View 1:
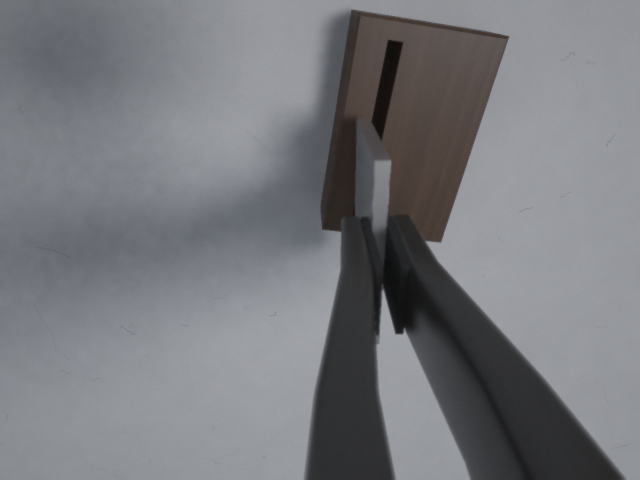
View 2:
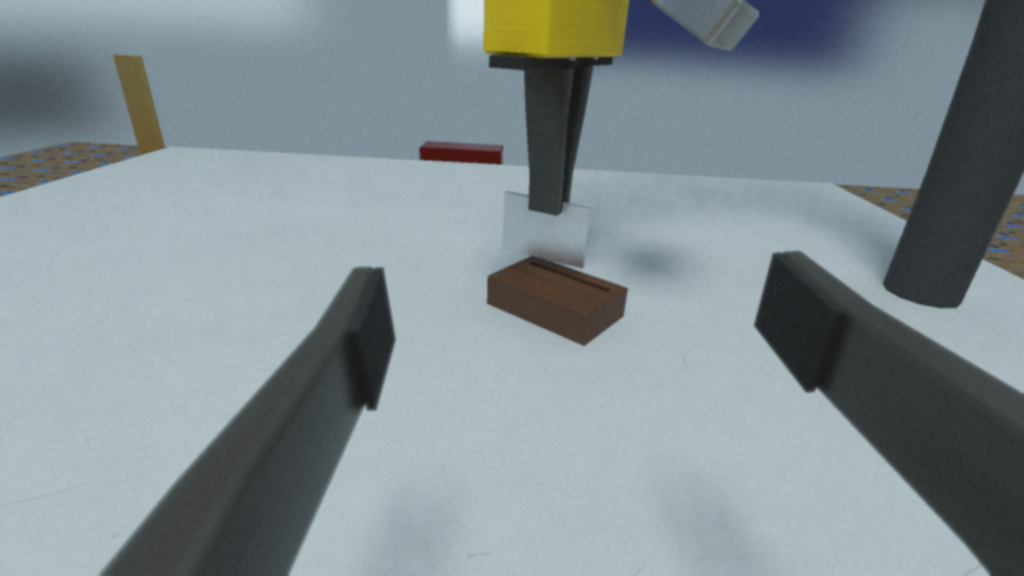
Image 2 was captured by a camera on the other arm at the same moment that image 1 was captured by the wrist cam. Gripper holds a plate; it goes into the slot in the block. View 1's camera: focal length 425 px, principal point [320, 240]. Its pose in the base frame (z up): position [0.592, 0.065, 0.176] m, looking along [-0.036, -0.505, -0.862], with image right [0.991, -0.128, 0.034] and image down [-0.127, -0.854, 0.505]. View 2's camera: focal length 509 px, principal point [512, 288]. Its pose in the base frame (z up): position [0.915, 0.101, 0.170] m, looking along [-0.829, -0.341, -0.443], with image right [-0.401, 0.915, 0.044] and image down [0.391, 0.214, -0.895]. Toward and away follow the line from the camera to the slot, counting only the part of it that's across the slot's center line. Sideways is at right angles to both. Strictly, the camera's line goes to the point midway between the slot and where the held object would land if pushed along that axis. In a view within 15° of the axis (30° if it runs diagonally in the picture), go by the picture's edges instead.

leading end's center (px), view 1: [360, 202]
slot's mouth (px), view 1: [375, 137]
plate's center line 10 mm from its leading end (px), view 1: [363, 215]
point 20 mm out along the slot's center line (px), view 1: [384, 156]
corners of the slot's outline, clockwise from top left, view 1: [387, 39], [403, 42], [365, 216], [352, 215]
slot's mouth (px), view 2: [568, 276]
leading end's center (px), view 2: [542, 257]
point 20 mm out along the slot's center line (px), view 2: [570, 248]
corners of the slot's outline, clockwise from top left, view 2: [528, 263], [532, 261], [611, 289], [607, 292]
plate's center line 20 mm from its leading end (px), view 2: [544, 230]
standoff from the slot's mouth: 6 mm
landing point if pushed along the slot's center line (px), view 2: [541, 265]
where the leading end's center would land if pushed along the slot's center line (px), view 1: [358, 195]
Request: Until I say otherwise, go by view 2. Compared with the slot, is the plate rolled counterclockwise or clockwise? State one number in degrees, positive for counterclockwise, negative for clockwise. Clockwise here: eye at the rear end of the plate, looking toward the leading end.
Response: 9
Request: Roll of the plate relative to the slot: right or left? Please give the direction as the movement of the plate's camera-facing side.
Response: right
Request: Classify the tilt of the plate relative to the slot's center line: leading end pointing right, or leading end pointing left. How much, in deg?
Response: 0°
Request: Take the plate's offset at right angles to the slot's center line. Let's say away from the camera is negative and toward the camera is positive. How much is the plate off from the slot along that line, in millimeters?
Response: -14 mm
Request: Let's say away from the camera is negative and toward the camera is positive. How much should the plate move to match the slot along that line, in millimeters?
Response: +14 mm
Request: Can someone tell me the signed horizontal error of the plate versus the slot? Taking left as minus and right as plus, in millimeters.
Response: -19 mm
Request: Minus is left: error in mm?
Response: -19 mm
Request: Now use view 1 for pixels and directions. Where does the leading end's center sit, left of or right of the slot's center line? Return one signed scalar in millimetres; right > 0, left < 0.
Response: -13
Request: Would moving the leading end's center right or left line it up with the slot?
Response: right
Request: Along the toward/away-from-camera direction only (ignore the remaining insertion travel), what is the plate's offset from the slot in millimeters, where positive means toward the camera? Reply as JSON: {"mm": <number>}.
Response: {"mm": -19}
